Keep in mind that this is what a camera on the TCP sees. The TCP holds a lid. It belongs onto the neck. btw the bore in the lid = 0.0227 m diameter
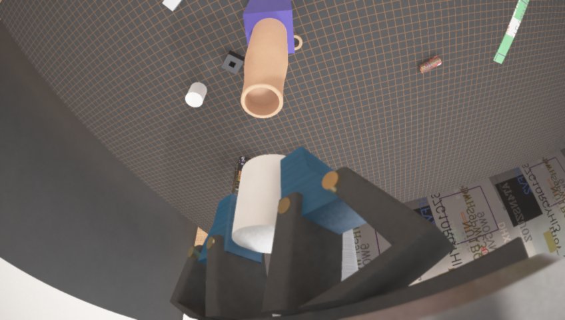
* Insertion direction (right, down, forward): [0.02, -0.74, 0.68]
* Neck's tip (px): (261, 102)

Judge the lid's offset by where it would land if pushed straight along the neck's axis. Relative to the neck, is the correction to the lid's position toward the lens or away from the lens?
Toward the lens

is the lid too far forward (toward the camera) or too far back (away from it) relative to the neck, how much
too far back, 2.7 mm
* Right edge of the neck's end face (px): (282, 103)
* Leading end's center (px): (274, 175)
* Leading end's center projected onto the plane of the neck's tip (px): (276, 107)
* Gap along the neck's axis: 43.5 mm

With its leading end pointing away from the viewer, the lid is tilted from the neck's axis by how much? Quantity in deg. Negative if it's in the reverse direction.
-2

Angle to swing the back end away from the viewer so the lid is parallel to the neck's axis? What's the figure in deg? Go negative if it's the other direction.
-2
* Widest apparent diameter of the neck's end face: 41 px
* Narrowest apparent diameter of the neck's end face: 33 px

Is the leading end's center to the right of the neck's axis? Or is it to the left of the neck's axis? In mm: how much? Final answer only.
7.7 mm right

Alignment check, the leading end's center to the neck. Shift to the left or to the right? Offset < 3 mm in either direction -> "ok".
Left
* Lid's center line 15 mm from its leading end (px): (272, 209)
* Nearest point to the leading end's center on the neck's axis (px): (255, 169)

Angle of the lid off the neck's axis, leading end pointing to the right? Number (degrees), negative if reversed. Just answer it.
2
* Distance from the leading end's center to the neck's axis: 8.1 mm
